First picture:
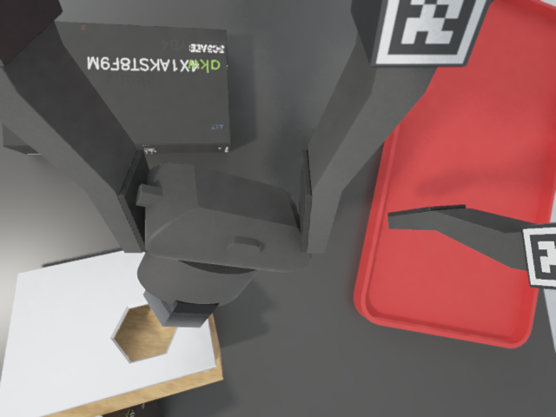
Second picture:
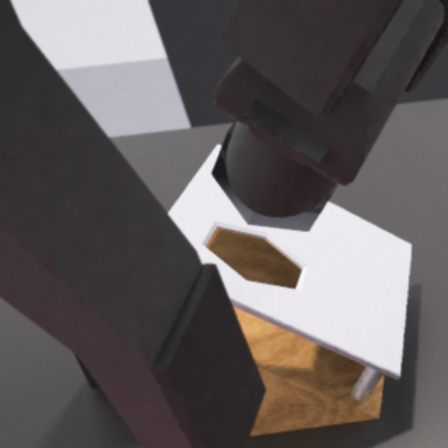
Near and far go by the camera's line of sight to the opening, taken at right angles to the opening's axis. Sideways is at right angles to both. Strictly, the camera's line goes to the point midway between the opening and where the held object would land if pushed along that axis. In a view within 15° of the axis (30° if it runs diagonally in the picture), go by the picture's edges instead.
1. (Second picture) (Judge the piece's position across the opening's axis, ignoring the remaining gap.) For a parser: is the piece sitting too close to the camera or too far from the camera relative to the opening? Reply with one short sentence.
It is too close to the camera.

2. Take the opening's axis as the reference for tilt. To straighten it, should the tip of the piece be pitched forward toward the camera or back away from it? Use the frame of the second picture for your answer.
The tip should be pitched forward toward the camera.

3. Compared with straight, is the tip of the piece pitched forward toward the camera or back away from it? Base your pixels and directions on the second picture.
The tip is pitched back away from the camera.

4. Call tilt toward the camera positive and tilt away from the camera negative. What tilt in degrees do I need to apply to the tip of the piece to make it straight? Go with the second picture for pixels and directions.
+29.5°

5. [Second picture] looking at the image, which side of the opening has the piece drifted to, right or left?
left

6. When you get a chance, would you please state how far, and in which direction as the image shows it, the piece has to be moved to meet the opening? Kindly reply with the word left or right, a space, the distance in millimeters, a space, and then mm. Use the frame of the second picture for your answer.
right 4.0 mm

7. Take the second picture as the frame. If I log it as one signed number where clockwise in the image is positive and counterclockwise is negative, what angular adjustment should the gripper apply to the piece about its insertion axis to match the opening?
-4.5°

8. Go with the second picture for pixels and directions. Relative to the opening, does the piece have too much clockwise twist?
Yes.

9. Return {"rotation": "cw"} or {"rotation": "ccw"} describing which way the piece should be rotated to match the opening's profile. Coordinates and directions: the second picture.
{"rotation": "ccw"}
